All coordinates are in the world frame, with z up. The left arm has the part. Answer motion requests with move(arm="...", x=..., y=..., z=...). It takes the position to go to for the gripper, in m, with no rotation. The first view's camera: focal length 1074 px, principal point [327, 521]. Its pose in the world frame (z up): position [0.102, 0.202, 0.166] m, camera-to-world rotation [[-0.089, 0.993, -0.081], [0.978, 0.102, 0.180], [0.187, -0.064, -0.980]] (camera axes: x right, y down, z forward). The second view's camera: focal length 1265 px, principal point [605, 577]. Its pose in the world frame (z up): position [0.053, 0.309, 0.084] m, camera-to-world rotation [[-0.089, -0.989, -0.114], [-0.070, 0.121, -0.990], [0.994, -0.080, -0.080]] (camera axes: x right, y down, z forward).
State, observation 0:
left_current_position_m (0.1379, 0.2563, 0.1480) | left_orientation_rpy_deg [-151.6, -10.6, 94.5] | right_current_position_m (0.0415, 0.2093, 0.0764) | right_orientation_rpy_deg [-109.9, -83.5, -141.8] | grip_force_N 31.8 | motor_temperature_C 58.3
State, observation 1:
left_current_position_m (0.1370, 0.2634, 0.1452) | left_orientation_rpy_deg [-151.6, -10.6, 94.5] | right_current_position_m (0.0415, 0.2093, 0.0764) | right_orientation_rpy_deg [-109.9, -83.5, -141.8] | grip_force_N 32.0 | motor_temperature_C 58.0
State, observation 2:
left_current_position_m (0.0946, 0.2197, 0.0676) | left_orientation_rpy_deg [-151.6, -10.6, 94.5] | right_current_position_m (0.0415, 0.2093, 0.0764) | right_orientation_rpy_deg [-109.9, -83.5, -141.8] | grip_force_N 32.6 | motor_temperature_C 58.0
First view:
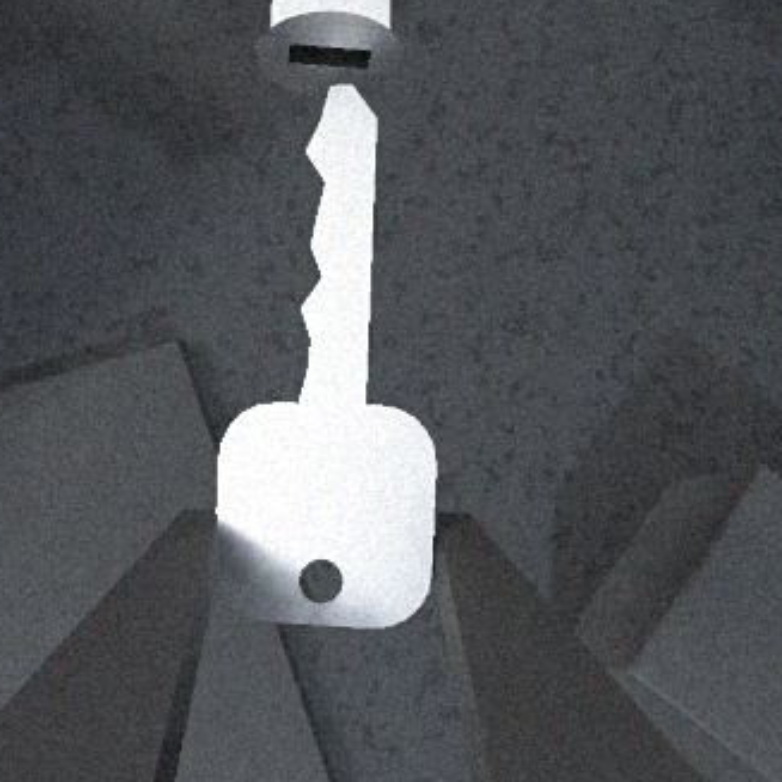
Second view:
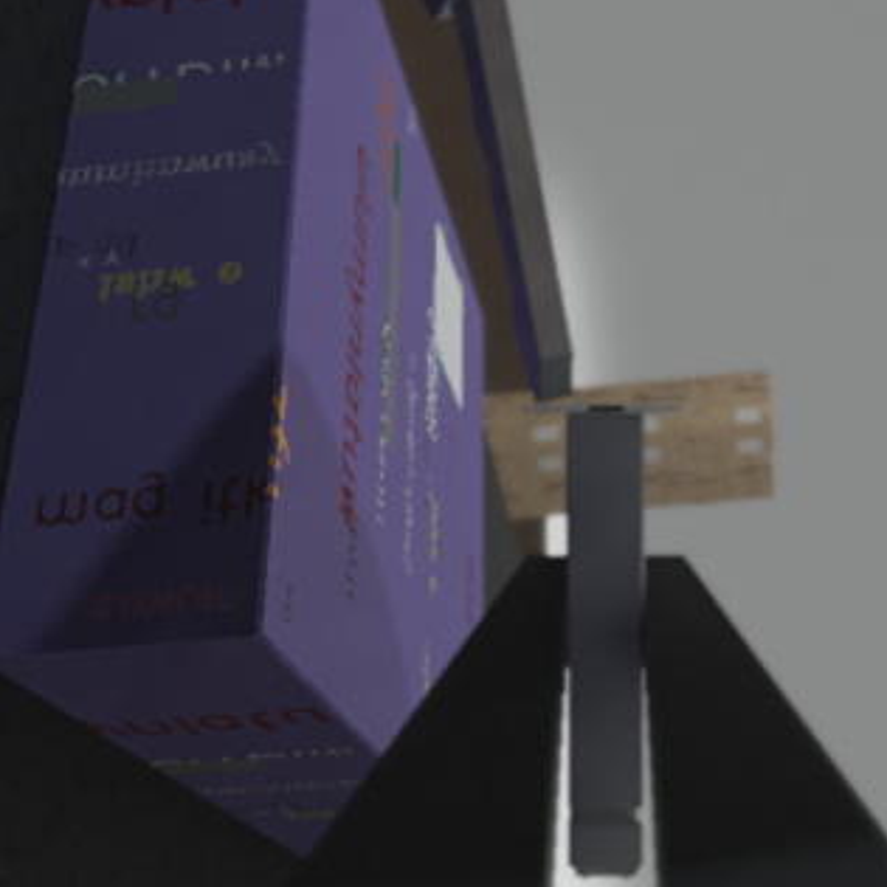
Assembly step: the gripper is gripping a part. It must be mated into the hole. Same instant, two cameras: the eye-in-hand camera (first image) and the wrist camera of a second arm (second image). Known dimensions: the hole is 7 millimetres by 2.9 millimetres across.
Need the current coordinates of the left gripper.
(0.0946, 0.2197, 0.0676)
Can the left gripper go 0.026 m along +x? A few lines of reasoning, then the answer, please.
Now at (0.0946, 0.2197, 0.0676)
Move by (0.0260, 0.0000, 0.0000)
x: 0.0946 + 0.0260 = 0.1206
y: 0.2197 + 0.0000 = 0.2197
z: 0.0676 + 0.0000 = 0.0676
Answer: move(arm="left", x=0.1206, y=0.2197, z=0.0676)
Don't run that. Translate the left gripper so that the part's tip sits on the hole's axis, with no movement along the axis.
move(arm="left", x=0.0944, y=0.2177, z=0.0712)
